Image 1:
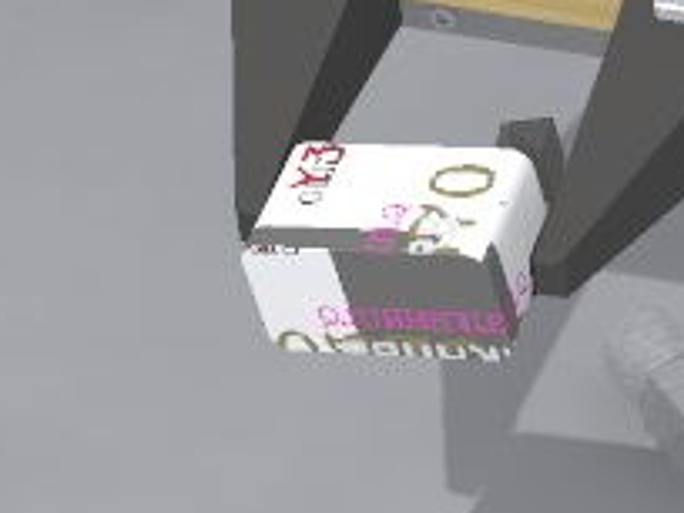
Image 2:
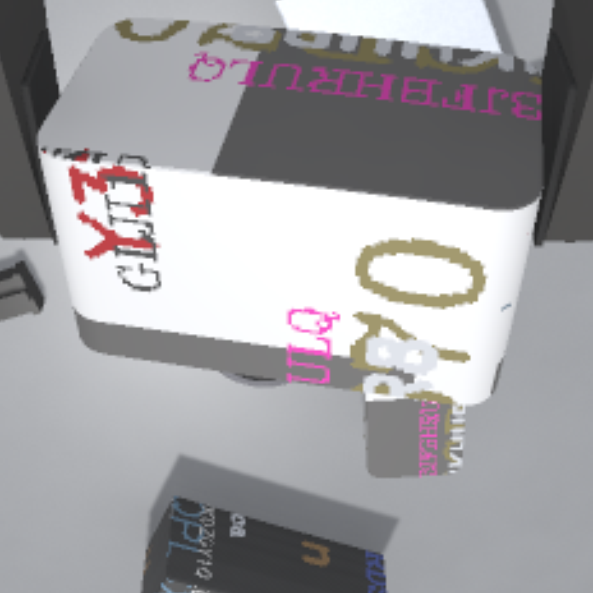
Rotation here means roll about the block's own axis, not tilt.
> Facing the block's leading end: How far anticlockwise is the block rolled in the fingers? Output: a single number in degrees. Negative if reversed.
10.2
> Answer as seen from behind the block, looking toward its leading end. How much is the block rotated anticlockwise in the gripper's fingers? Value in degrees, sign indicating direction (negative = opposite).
-10.2
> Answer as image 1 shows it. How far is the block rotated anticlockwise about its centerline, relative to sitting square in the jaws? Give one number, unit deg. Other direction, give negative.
10.2
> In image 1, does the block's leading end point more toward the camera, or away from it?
Toward
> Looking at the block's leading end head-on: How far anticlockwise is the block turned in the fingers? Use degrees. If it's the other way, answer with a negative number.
10.2
